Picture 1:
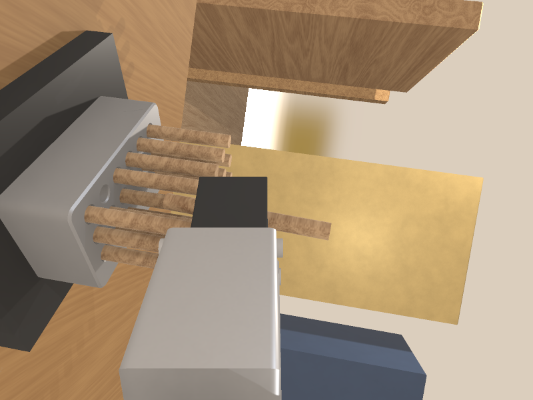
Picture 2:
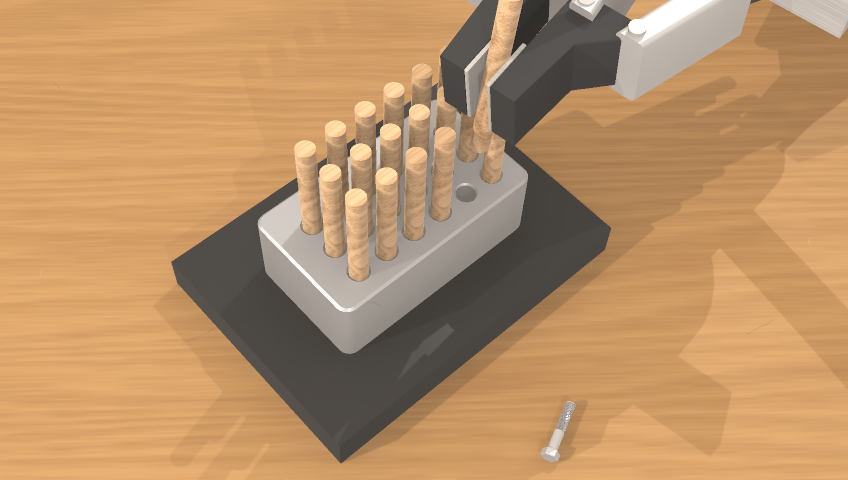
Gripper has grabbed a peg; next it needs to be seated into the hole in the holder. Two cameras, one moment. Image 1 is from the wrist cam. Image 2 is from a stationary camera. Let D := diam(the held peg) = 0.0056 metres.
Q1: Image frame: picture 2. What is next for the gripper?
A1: Tilt the peg's tail end 4° left and 2° to the near side, pivoting on its leading end. Move the peg 2.4 mm left and 0.6 mm to the far side. Then push it straight in.
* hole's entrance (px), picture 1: [104, 193]
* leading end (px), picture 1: [166, 201]
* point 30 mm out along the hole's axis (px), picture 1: [187, 206]
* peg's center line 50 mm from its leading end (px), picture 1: [313, 228]
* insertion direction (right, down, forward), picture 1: [-0.98, -0.14, 0.10]
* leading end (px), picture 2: [479, 145]
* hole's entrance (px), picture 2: [465, 192]
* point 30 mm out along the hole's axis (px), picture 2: [472, 127]
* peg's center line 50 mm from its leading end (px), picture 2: [508, 9]
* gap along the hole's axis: 23.4 mm
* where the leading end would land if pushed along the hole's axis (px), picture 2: [474, 195]
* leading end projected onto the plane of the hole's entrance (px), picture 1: [101, 191]
